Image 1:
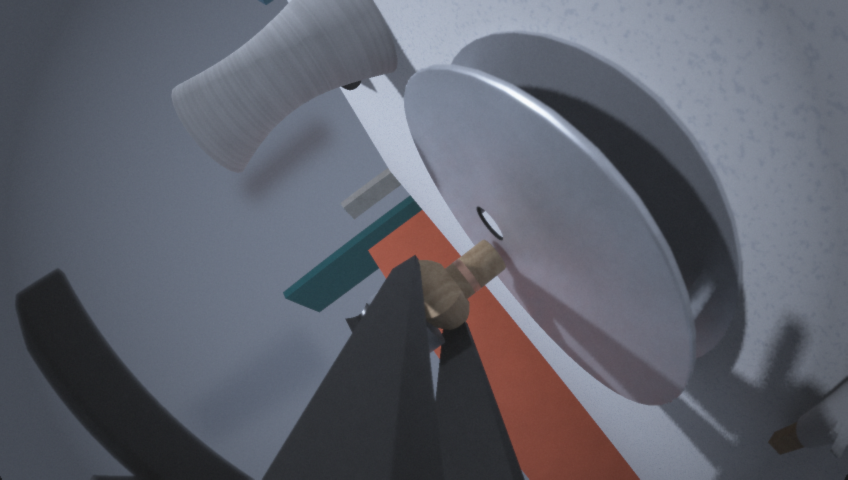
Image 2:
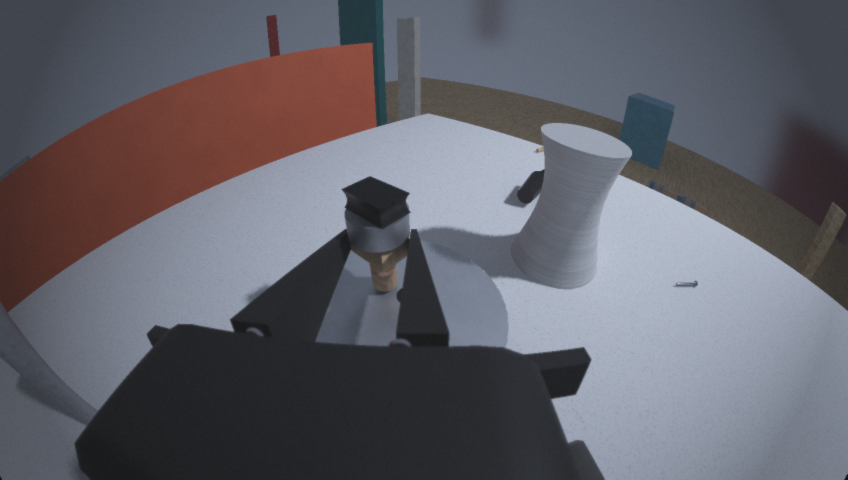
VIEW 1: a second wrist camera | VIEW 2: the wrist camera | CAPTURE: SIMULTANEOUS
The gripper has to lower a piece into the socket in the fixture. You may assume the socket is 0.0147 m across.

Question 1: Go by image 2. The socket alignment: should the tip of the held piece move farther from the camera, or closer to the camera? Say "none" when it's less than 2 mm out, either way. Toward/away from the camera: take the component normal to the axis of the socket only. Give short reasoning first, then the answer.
Image 2: tip at [385, 282], socket at [409, 295]
Image 1: tip at [494, 253], socket at [489, 223]
Let g be the gap along the axis, d the offset away from image 2's camera, and s the offset to the right in image 2
s ≈ -12.9 mm
In image 2 it looks 7.9 mm out along the axis: 0.67 g + 0.75 d + 0.04 s = 7.9
In image 1 it looks 5.5 mm out along the axis: 0.97 g + 0.23 d - 0.06 s = 5.5
Solving: g = 2.8 mm, d = 8.7 mm
Final answer: Closer
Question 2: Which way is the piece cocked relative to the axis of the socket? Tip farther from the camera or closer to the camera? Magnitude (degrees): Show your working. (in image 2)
If it were straight, the piece would be seen about 45° from end-on
It's seen about 45° from end-on
Its rear end leans 45 - 45 = 0°
Final answer: 0°
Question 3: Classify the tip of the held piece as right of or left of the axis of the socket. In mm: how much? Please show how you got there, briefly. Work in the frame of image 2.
Tip at [385, 282], socket at [409, 295]
Gap along the axis ≈ 2.7 mm
Pushed straight in, it lands at [385, 286]
Its miss has a component of 22.9 px left
Scale that way ≈ 1.77 px/mm
Offset = 22.9 / 1.77 = 12.9 mm
Final answer: 12.9 mm left
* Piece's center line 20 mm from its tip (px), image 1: [453, 285]
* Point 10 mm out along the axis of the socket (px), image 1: [467, 240]
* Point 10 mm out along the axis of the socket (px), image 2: [408, 283]
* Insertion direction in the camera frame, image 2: [0.00, 0.81, 0.59]
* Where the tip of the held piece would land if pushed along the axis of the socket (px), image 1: [500, 249]
